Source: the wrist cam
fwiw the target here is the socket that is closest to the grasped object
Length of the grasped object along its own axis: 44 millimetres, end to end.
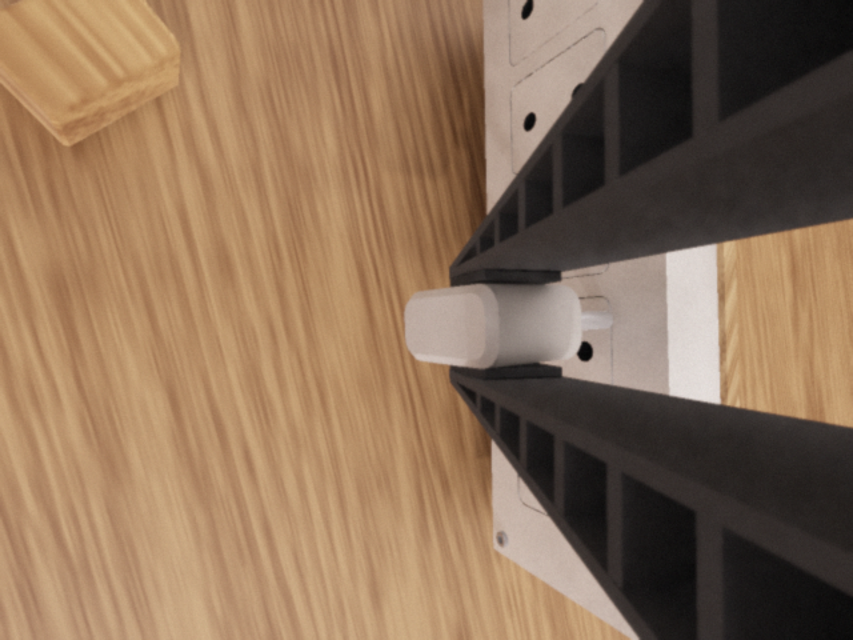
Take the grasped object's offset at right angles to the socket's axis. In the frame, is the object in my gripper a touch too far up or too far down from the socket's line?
up
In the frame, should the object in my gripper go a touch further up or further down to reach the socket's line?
down
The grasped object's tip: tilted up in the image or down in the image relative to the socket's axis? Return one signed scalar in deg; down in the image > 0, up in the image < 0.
-1
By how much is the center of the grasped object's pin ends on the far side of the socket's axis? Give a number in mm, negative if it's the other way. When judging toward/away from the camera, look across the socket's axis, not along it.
-9.0
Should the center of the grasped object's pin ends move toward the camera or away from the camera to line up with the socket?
away
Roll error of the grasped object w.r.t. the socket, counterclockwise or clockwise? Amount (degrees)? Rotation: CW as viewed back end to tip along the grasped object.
clockwise, 1 degree
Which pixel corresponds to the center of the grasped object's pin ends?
[576, 320]
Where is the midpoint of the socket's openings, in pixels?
[557, 350]
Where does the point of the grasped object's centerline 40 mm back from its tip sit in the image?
[454, 325]
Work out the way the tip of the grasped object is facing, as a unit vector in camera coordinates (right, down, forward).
[0.86, -0.03, 0.52]
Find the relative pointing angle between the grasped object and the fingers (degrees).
73 degrees
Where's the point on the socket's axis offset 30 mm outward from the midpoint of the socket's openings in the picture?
[473, 355]
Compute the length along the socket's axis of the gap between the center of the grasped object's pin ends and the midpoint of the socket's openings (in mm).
1.9 mm
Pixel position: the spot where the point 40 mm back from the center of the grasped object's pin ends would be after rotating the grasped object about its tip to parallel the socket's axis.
[453, 321]
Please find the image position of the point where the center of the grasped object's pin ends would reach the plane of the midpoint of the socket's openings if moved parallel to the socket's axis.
[581, 319]
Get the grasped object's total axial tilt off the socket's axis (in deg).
1 degree
